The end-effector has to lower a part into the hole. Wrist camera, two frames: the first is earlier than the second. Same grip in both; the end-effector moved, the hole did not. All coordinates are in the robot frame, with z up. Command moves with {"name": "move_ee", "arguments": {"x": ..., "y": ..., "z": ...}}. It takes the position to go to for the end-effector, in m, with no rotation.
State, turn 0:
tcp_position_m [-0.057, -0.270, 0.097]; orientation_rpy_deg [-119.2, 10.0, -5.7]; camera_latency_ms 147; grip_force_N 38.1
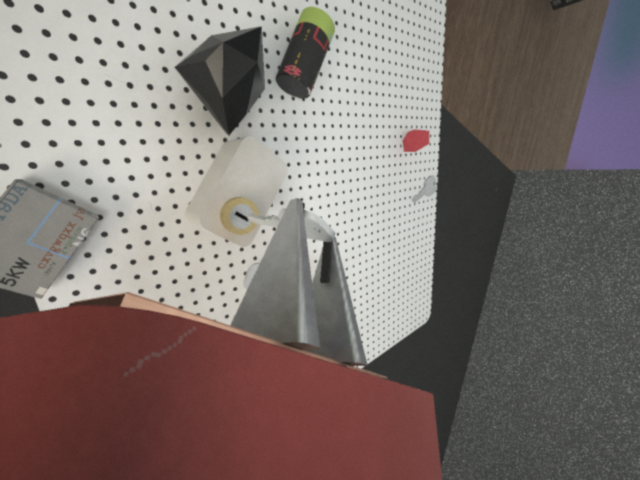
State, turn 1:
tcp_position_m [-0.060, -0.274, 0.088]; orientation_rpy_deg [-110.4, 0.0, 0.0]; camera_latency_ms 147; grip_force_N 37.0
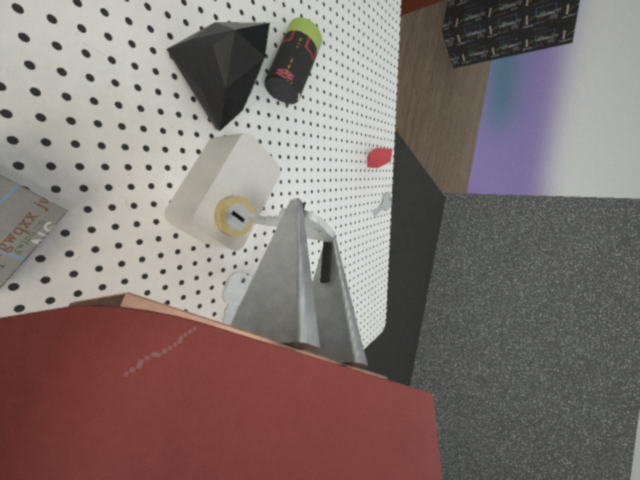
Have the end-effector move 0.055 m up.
{"name": "move_ee", "arguments": {"x": -0.060, "y": -0.274, "z": 0.143}}
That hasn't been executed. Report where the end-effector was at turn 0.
[-0.057, -0.270, 0.097]
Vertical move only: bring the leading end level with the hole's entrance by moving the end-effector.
{"name": "move_ee", "arguments": {"x": -0.060, "y": -0.274, "z": 0.078}}
